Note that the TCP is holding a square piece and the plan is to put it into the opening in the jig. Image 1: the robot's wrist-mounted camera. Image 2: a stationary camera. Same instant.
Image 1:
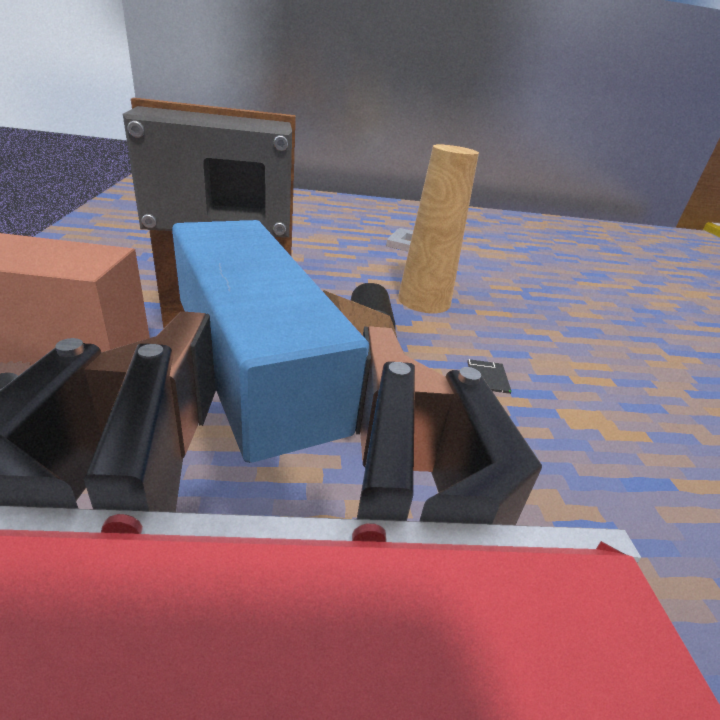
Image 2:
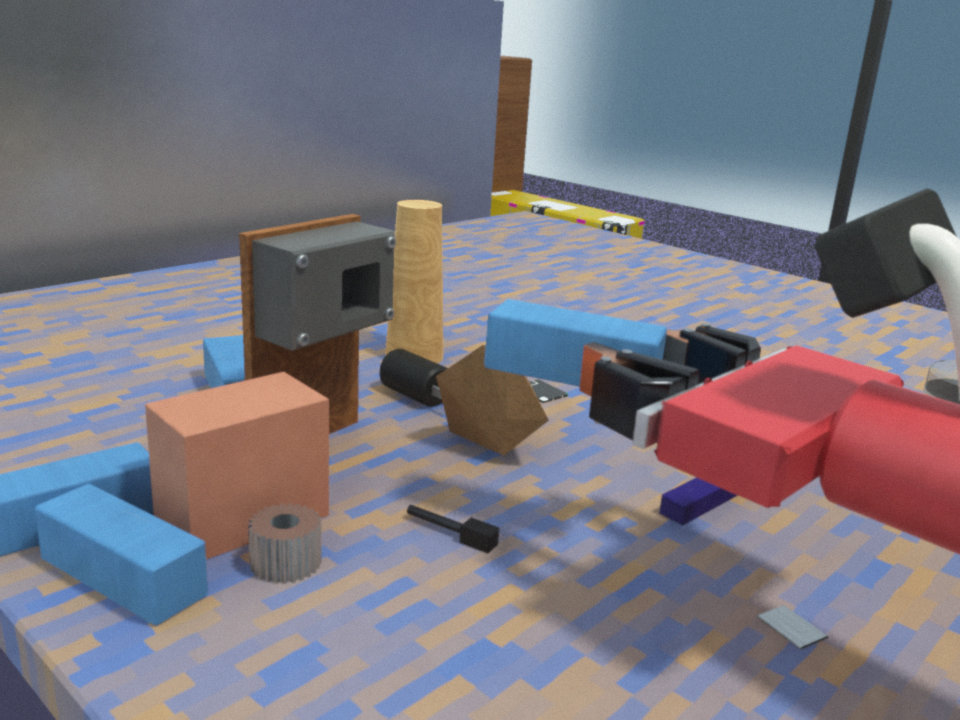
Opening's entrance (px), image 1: [235, 191]
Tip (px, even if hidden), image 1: [220, 261]
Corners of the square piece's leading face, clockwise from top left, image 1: [175, 225], [257, 222], [257, 292], [183, 300]
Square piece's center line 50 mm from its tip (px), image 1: [264, 334]
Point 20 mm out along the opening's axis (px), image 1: [233, 202]
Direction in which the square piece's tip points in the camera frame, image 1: [-0.46, -0.55, 0.70]
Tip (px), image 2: [495, 332]
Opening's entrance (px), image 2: [361, 291]
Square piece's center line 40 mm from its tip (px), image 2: [572, 347]
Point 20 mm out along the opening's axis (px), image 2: [387, 299]
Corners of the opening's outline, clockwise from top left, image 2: [341, 270], [380, 261], [379, 311], [341, 322]
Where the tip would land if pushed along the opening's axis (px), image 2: [361, 291]
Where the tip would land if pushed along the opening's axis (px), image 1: [235, 190]
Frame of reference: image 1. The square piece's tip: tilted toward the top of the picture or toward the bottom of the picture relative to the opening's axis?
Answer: Up
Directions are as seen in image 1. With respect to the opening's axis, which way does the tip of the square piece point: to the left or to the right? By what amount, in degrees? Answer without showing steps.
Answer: Left, 18°
